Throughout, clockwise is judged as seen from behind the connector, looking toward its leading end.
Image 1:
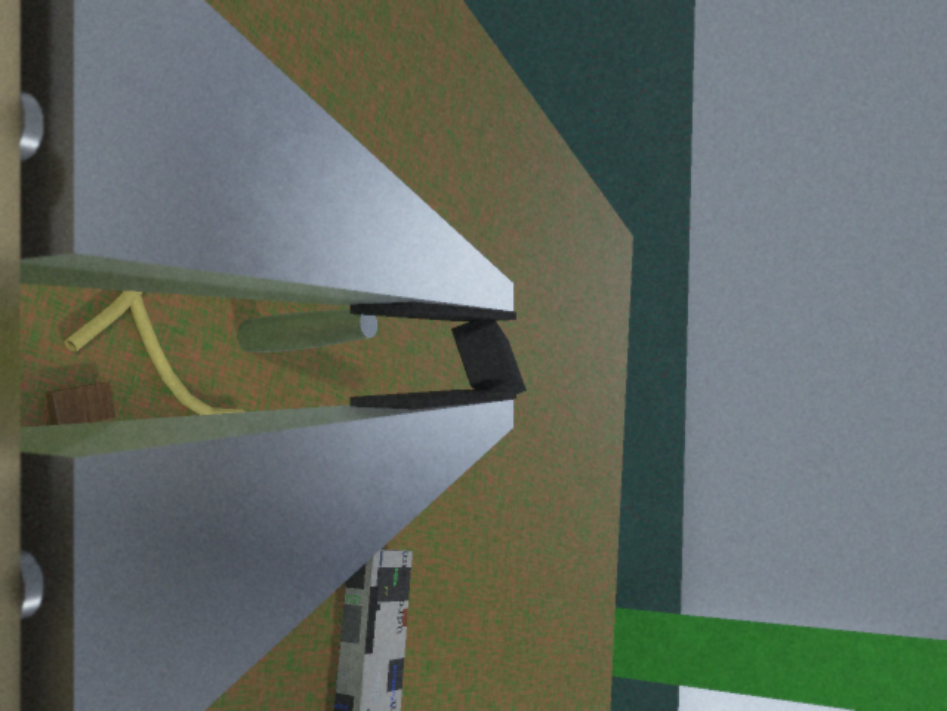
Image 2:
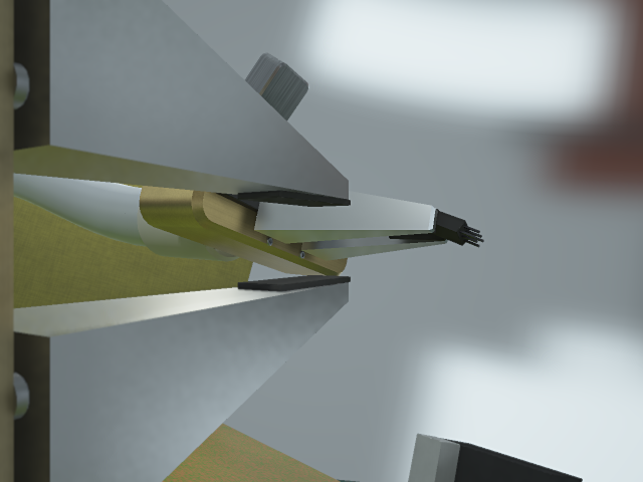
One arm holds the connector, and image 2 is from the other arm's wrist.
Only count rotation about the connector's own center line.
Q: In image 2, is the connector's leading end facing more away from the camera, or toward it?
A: Toward

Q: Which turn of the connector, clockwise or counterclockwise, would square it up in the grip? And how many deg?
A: 21 deg clockwise

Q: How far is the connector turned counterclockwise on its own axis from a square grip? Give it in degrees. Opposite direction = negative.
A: 21
